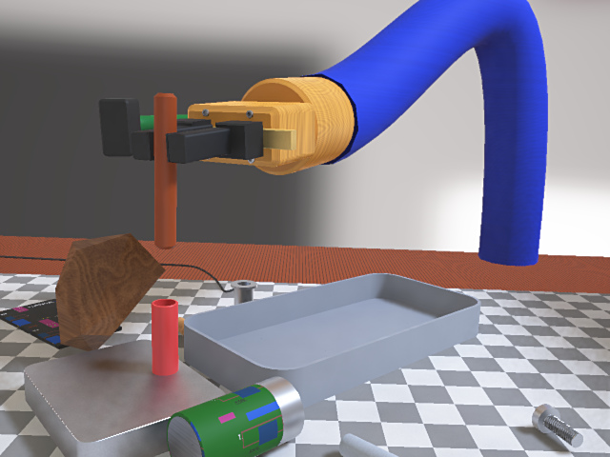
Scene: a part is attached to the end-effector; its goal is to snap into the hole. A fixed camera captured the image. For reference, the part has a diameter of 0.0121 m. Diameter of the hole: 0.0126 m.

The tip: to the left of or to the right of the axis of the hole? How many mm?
1 mm right

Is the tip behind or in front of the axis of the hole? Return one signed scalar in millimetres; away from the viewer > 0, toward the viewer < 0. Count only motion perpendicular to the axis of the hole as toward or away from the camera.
-2

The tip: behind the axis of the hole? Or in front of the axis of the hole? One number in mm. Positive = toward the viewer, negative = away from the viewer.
2

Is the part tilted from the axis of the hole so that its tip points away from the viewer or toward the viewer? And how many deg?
0°
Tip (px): [165, 247]
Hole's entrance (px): [164, 302]
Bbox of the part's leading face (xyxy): [158, 246, 172, 249]
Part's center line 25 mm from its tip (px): [165, 204]
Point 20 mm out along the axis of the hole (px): [164, 269]
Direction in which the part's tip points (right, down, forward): [-0.04, 0.98, 0.18]
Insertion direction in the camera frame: [-0.04, 0.98, 0.18]
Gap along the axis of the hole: 33 mm
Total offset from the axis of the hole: 2 mm
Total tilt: 1°
